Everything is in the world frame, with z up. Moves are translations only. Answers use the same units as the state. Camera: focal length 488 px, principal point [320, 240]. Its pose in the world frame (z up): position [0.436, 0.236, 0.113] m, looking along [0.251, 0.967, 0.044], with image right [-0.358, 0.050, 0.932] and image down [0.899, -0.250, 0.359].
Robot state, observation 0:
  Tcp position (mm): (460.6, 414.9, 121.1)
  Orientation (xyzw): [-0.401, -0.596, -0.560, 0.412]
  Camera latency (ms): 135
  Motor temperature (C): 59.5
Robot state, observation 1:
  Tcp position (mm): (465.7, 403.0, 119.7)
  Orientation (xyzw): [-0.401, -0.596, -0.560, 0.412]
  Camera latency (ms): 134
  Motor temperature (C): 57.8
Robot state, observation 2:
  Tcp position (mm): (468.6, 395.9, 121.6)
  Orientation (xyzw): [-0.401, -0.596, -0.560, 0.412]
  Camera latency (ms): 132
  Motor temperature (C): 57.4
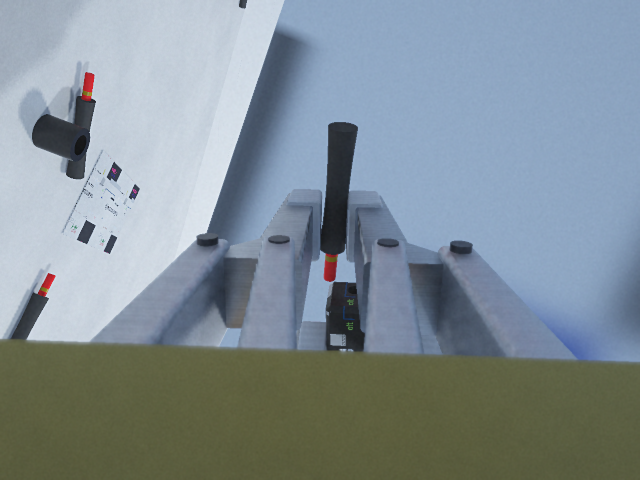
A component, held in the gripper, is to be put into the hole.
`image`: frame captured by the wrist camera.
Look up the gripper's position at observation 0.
(460.6, 414.9, 121.1)
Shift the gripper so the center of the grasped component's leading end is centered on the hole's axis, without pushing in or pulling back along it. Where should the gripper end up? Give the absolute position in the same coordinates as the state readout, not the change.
(465.7, 394.6, 129.9)
